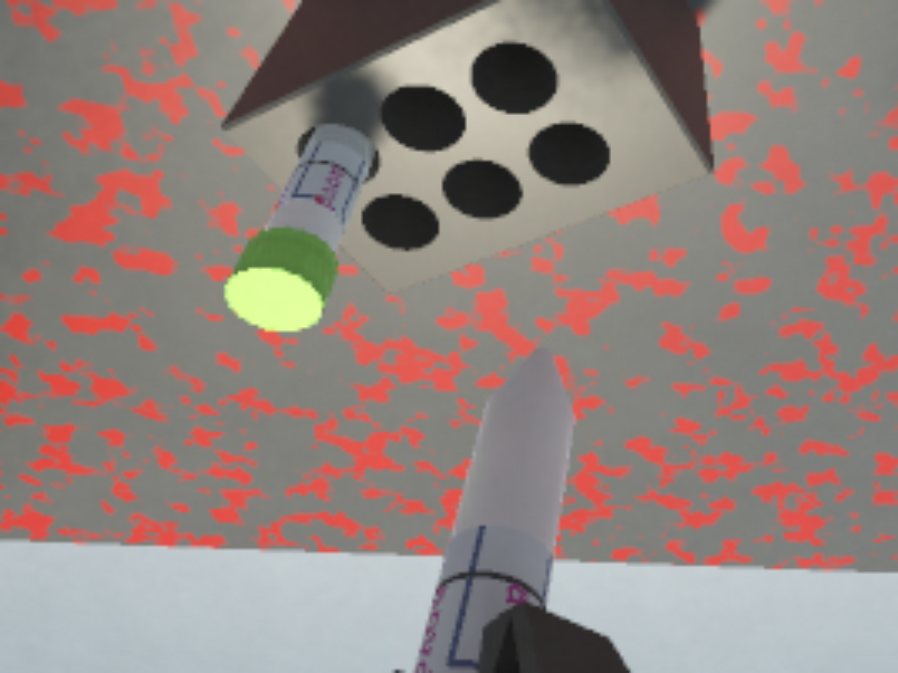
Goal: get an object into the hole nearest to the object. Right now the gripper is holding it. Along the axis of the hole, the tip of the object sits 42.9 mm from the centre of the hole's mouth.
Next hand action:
Swing the object's tail end 4° right and 6° away from the camera, pivoting on its tip. Then push it straight in.
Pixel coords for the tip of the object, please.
[542, 354]
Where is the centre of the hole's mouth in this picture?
[569, 154]
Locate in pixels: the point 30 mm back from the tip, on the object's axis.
[497, 570]
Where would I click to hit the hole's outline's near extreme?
[572, 122]
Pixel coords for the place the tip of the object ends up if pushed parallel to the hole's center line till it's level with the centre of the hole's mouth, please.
[565, 152]
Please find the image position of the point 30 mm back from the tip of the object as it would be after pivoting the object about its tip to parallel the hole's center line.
[516, 588]
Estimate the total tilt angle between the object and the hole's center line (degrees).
7°
